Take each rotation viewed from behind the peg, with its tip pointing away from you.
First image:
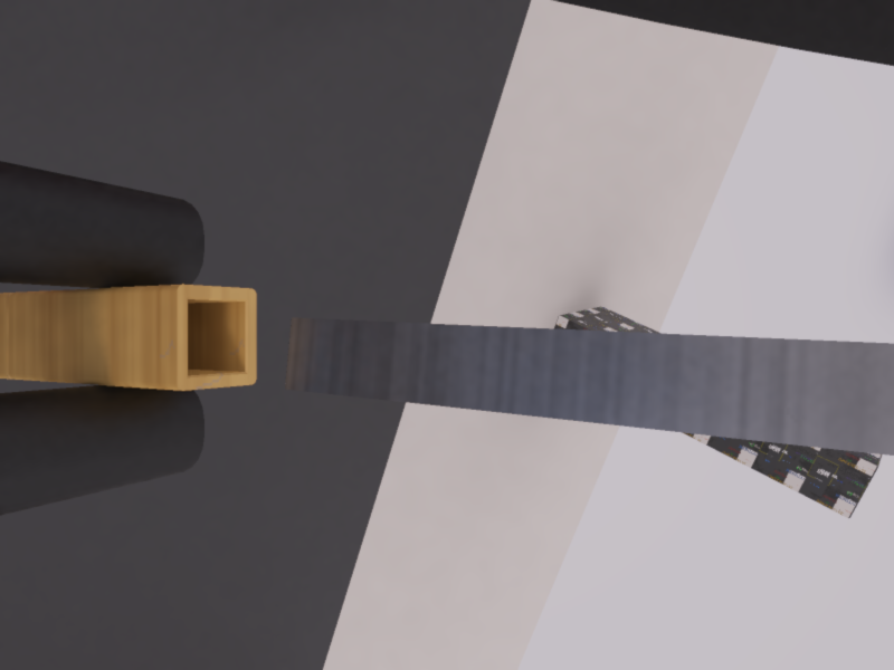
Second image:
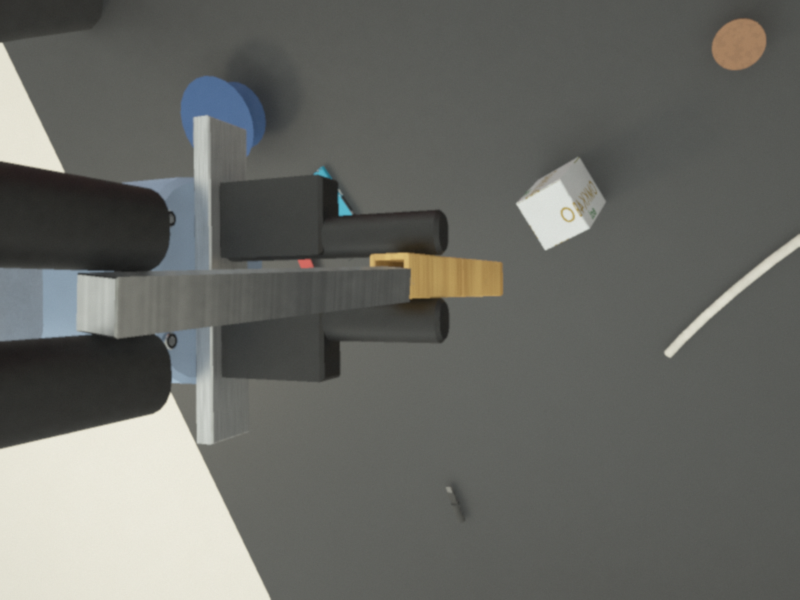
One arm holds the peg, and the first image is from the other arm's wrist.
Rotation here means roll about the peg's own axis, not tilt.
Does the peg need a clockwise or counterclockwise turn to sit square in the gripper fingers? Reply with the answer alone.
counterclockwise
